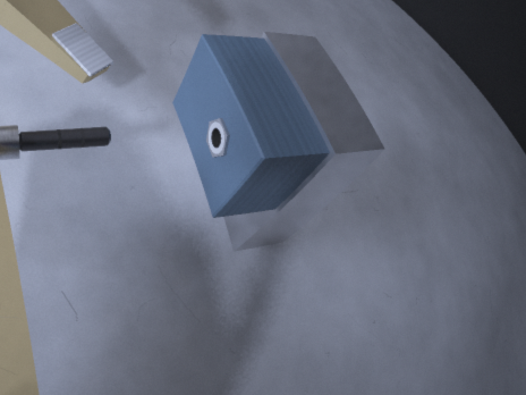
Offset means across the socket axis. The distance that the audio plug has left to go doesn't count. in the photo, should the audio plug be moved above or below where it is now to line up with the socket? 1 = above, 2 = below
2
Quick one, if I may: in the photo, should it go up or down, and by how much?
Down, 2.2 mm
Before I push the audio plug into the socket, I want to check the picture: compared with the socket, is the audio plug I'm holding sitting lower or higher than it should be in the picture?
higher
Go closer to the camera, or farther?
Closer.
